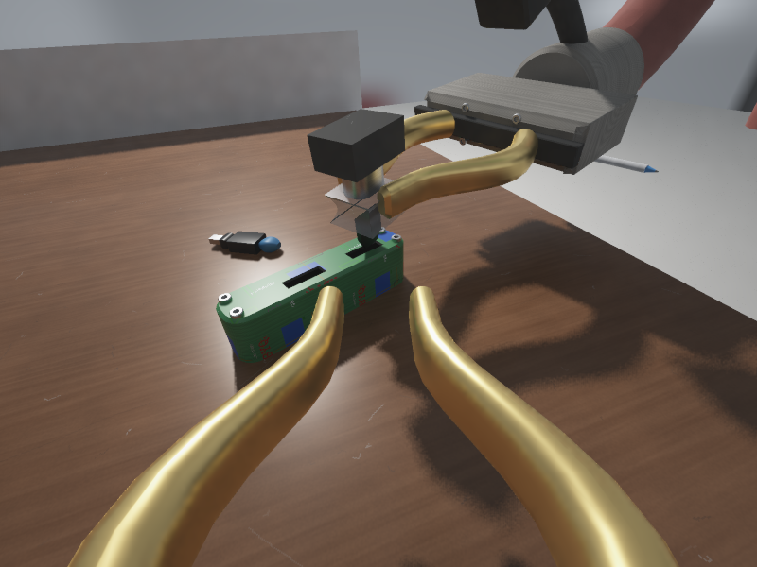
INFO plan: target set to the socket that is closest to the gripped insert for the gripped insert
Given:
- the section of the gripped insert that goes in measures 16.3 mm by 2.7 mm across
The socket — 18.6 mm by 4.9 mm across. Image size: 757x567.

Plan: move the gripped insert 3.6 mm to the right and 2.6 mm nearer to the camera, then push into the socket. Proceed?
Not yet. That move goes the wrong way. Swing the gripped insert's top 2.7° to the right and 6.7° further from the camera, pivoting on its tip. Turn it 12.3° clockwise, as seen from its top. Move the gripped insert 3.6 mm to the left and 2.6 mm nearer to the camera. Then push it straight in.

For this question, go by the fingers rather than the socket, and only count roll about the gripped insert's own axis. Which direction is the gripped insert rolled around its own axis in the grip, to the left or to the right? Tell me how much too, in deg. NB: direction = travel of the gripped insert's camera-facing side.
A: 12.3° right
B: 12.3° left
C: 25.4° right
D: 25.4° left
A

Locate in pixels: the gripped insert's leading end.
x=371, y=243

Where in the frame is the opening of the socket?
x=364, y=249

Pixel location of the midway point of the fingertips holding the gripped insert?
x=359, y=193

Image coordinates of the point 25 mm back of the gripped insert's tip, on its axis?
x=365, y=199

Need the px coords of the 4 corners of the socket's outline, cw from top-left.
x=347, y=253, x=375, y=241, x=381, y=244, x=353, y=257

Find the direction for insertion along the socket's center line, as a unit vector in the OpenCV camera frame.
[0.04, 0.81, 0.59]

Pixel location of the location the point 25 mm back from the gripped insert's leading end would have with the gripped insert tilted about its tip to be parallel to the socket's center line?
x=368, y=197

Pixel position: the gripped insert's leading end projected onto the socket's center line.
x=364, y=246

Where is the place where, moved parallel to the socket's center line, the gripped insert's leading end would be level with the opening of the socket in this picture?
x=371, y=246
